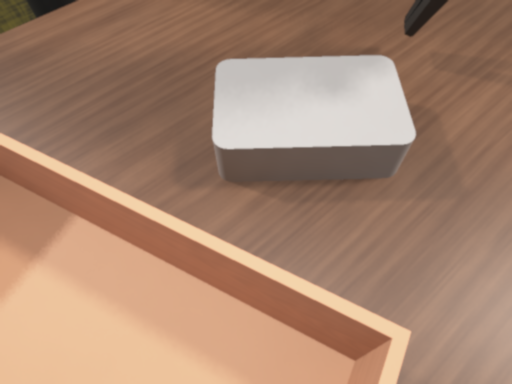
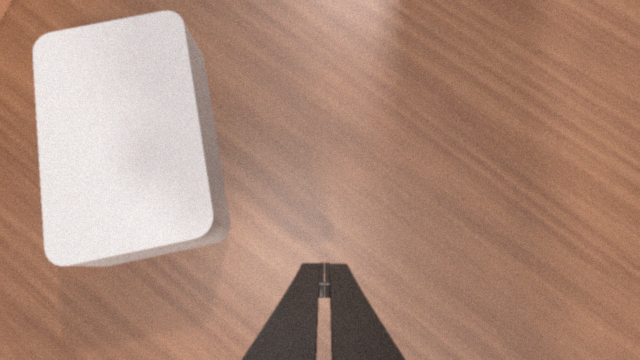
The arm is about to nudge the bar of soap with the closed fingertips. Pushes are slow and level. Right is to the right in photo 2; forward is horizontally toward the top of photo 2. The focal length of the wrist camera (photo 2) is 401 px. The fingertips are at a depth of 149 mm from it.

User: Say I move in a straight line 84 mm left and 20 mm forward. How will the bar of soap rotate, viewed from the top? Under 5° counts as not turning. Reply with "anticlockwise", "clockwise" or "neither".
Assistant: clockwise
